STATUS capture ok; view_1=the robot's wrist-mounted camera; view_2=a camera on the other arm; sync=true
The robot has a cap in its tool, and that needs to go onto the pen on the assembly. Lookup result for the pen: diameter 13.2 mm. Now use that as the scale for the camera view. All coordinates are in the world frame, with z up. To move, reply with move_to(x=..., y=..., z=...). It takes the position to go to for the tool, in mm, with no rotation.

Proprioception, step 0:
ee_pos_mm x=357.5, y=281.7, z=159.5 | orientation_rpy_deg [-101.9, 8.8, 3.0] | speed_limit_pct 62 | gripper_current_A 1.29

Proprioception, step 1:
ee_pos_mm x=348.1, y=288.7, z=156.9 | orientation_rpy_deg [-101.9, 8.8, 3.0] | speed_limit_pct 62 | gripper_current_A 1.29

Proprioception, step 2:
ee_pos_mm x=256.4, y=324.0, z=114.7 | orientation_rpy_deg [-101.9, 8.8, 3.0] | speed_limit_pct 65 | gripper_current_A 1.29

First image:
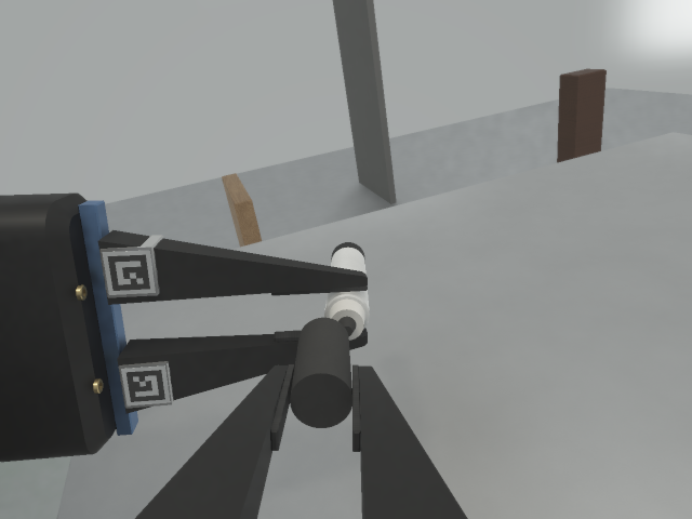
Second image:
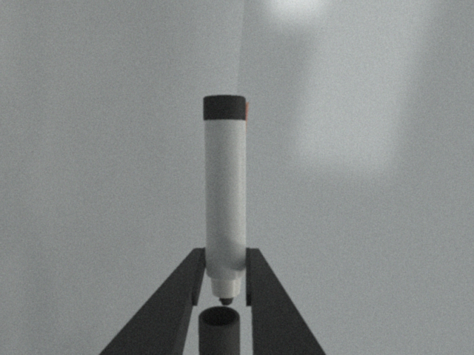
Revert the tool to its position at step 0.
move_to(x=357.5, y=281.7, z=159.5)

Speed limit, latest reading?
65%
